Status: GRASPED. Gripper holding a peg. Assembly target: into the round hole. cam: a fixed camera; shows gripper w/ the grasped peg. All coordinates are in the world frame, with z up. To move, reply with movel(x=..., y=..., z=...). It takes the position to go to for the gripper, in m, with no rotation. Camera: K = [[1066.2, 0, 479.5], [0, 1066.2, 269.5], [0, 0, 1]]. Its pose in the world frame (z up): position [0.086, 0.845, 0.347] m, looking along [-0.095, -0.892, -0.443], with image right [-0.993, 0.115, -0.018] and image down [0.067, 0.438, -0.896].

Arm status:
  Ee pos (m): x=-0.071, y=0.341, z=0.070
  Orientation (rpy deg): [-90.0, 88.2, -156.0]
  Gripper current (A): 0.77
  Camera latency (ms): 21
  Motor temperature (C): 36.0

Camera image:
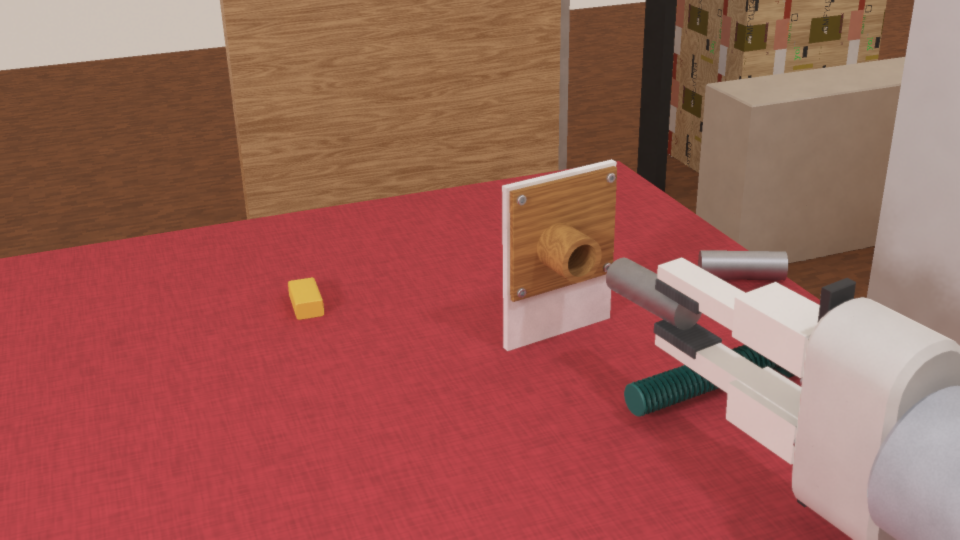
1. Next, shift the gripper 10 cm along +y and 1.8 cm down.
movel(x=-0.071, y=0.441, z=0.052)
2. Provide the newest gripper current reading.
0.77 A
